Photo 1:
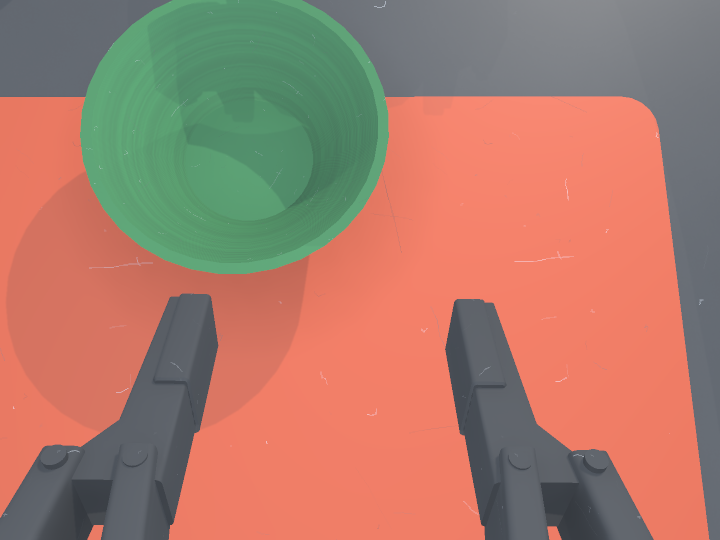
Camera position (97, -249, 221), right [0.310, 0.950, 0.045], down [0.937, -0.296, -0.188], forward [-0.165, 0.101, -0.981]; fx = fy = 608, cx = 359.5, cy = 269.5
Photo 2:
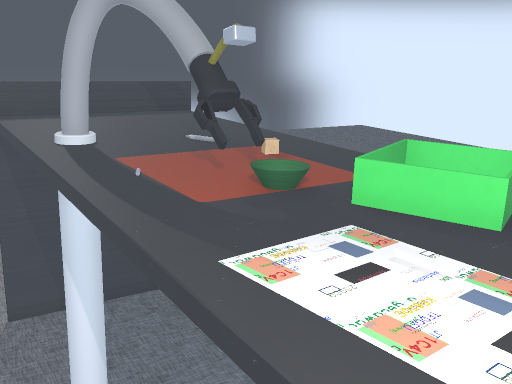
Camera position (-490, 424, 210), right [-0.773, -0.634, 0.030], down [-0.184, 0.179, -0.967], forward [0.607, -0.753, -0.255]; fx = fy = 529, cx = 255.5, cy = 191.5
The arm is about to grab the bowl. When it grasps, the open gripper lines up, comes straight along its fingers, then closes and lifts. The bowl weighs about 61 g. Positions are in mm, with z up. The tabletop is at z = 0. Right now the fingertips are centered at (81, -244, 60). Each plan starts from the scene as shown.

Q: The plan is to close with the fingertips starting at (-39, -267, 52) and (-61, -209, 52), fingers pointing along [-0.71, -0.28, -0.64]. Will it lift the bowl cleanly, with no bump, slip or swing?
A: No

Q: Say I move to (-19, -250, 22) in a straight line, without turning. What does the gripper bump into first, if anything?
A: The bowl
